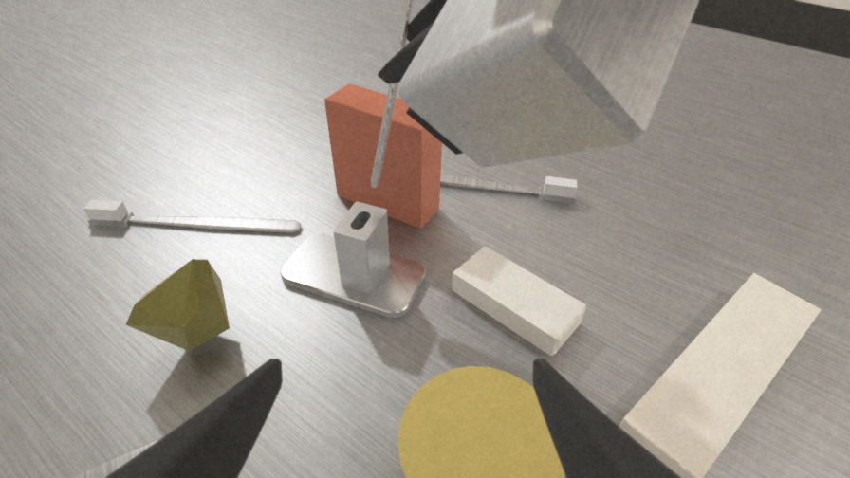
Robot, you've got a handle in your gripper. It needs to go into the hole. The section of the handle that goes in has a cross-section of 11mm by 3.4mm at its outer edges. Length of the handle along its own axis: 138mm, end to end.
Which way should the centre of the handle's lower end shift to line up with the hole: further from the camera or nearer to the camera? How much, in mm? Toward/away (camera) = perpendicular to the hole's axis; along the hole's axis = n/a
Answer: 11.9 mm nearer
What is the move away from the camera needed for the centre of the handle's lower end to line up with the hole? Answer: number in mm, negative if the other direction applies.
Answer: -11.9
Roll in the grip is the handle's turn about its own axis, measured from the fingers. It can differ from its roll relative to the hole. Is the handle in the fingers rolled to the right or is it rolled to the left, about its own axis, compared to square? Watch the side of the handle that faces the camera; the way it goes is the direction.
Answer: right
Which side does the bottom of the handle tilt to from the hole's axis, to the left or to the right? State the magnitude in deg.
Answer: 15° left
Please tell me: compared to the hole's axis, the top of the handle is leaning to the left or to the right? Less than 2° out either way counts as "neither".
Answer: right
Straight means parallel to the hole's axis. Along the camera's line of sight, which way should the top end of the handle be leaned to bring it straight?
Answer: Toward the camera
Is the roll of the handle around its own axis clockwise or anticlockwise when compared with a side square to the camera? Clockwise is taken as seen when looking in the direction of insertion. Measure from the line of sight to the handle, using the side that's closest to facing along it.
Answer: clockwise
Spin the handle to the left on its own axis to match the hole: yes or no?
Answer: yes
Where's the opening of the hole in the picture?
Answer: (360, 220)
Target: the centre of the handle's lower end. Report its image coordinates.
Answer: (374, 187)
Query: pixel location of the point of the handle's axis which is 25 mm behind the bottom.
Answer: (383, 139)
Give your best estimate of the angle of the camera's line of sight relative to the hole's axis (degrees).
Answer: 49
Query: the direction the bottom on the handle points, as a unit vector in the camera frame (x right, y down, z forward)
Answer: [-0.21, 0.96, 0.18]
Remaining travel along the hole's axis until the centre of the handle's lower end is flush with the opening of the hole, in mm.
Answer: 12.1 mm
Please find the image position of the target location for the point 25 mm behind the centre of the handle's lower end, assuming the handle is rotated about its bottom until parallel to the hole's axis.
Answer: (371, 146)
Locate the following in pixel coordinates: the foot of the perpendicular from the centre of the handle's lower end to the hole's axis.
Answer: (358, 202)
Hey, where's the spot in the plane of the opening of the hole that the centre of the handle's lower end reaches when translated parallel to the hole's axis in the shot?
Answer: (375, 204)
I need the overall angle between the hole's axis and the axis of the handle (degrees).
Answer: 34
